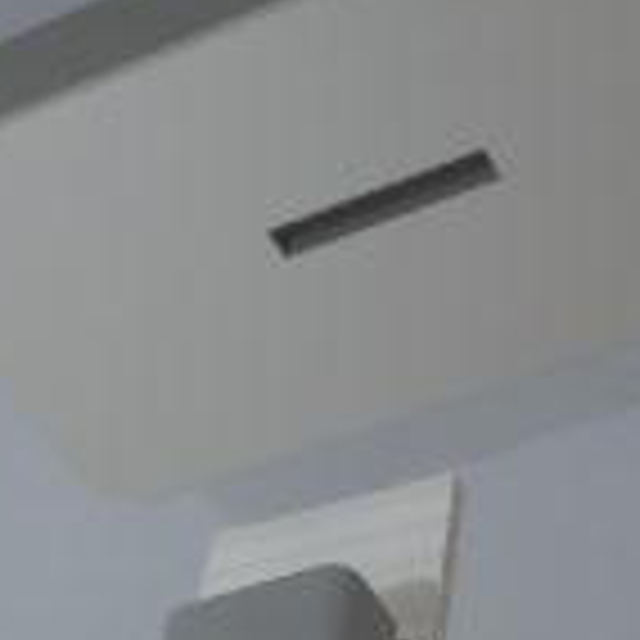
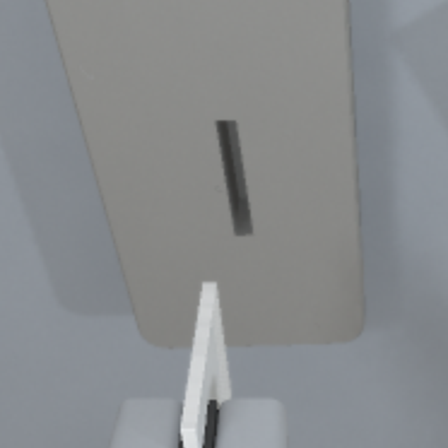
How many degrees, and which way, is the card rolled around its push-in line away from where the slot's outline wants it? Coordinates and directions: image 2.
2° clockwise.
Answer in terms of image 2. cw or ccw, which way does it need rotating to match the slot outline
ccw
